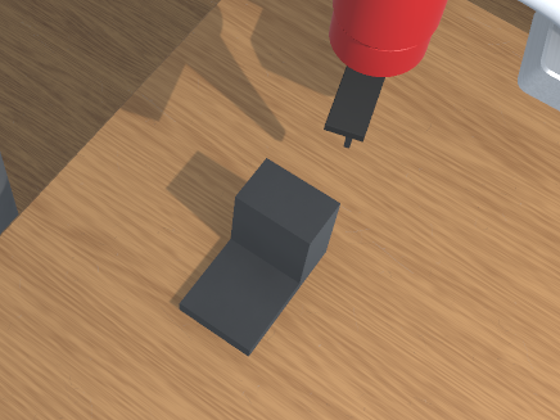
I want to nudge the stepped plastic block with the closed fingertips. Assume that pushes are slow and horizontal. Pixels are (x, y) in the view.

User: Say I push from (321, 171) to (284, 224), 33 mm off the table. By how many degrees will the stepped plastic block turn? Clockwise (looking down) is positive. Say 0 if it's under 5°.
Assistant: 0
